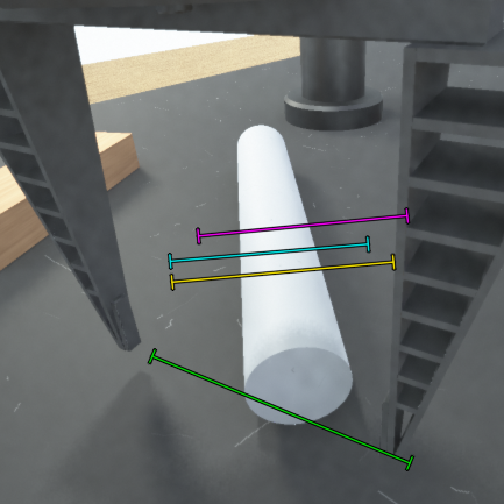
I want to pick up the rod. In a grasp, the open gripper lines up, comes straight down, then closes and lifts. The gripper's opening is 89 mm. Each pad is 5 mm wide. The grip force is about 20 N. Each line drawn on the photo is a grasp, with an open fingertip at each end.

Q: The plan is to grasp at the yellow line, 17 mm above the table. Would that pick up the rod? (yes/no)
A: yes
